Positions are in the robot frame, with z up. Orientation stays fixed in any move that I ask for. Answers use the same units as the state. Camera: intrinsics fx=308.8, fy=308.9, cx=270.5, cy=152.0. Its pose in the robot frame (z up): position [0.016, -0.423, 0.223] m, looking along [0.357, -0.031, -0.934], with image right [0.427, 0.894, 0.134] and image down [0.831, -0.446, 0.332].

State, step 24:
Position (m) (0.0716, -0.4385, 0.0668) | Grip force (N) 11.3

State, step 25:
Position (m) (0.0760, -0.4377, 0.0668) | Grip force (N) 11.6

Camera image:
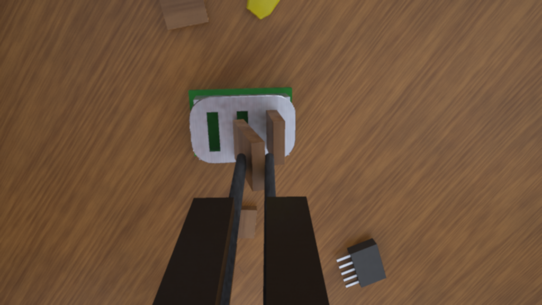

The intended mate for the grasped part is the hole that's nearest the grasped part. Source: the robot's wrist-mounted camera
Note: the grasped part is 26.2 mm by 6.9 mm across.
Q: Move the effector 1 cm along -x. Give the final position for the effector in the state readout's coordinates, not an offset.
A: (0.0660, -0.4377, 0.0668)

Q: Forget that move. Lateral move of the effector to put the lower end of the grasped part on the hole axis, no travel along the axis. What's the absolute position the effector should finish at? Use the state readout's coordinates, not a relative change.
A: (0.0730, -0.4329, 0.0668)

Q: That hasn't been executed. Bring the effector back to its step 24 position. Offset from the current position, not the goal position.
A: (-0.0044, -0.0008, 0.0000)

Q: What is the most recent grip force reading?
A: 11.6 N
